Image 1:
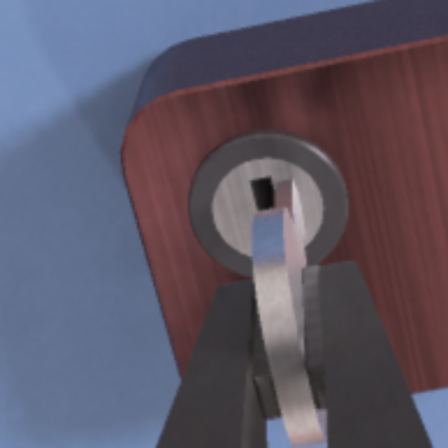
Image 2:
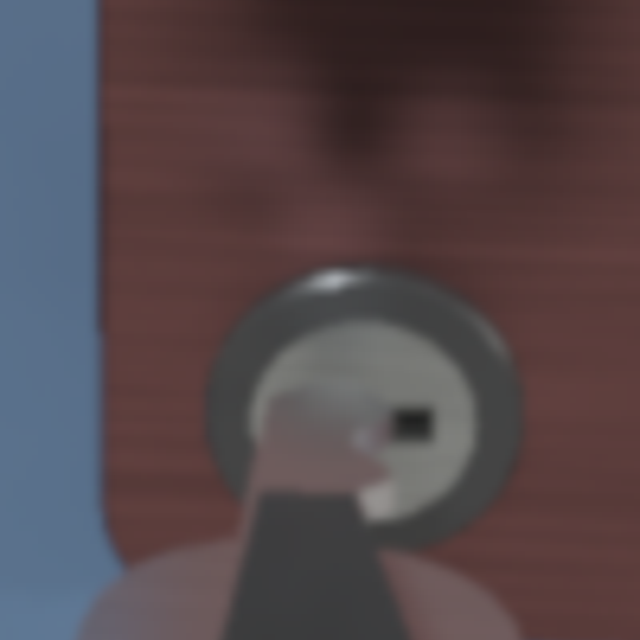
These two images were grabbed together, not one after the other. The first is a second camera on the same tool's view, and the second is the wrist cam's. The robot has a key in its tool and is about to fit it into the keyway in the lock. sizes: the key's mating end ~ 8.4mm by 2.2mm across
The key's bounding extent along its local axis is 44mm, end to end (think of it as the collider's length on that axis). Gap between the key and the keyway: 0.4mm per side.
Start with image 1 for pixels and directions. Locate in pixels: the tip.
(291, 201)
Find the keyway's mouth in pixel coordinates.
(267, 209)
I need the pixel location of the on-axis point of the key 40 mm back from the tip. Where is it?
(291, 363)
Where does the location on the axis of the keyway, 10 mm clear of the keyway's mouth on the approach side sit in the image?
(266, 243)
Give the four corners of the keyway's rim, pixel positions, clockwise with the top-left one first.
(249, 180), (271, 175), (286, 238), (264, 242)
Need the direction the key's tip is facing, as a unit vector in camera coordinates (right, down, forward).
[0.02, -0.29, 0.96]
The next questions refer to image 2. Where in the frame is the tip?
(336, 395)
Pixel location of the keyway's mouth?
(363, 422)
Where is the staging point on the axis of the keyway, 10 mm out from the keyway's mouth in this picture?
(360, 499)
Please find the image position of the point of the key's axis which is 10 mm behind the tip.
(326, 471)
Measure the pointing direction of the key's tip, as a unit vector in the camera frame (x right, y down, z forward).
[0.10, -0.37, 0.92]
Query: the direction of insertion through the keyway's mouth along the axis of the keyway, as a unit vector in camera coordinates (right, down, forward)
[0.07, -0.37, 0.93]
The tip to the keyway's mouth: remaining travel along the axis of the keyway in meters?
0.0031 m
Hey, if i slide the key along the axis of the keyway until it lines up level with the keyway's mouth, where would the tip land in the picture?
(338, 373)
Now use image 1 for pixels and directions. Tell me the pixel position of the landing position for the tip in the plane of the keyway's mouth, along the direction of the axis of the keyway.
(291, 192)
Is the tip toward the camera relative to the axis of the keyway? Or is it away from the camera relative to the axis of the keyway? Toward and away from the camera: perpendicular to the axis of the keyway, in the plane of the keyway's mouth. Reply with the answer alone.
Toward
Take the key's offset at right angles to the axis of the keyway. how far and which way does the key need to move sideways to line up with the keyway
3.0 mm left
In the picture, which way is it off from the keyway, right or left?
right
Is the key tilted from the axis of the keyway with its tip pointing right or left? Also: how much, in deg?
0 deg
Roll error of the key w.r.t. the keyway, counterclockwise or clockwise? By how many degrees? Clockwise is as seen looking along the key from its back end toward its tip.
0 deg
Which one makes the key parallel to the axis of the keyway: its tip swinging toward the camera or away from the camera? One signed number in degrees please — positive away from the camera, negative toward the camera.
-2
